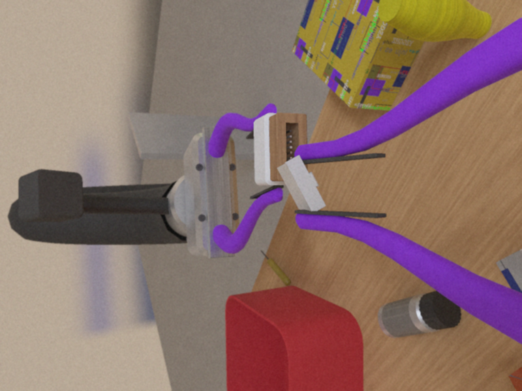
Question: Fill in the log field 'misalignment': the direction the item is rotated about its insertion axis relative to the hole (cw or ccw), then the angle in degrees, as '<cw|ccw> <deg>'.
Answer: ccw 27

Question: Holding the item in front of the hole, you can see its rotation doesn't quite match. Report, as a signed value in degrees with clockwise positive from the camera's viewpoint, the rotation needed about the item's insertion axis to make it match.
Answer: +27 degrees

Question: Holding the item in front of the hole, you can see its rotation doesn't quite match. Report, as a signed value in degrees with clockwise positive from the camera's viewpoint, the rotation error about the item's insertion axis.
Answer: -27 degrees

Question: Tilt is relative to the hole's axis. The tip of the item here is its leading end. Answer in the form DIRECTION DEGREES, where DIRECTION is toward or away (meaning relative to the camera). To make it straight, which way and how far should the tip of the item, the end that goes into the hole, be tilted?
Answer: toward 9

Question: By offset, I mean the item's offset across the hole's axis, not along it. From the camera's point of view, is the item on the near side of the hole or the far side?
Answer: The near side.

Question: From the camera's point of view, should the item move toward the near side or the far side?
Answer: Toward the far side.

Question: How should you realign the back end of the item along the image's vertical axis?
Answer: Tilt it down

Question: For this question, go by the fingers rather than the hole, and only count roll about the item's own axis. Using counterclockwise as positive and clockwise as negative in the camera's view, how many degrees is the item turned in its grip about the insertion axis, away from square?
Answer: +27°

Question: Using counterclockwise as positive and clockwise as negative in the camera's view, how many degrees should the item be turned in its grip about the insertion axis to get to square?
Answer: -27°

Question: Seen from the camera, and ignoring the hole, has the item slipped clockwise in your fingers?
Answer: No

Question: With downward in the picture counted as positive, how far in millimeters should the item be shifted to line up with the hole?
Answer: -14.1 mm

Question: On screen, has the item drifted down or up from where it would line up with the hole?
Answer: Down
